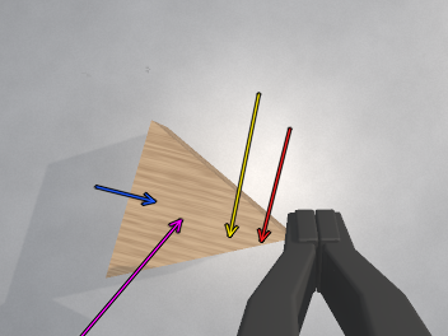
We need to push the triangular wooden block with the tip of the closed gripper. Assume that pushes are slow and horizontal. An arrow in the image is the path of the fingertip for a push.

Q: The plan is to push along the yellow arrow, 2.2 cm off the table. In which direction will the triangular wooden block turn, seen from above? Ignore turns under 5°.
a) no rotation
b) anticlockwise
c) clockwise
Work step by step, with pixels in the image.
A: The push goes from (258, 94) to (229, 235).
In the image, it goes mostly down.
The center of mass is at (189, 208).
The push's line passes right of the center of mass.
Pushing down, right of the center of mass, turns it clockwise.
Answer: c
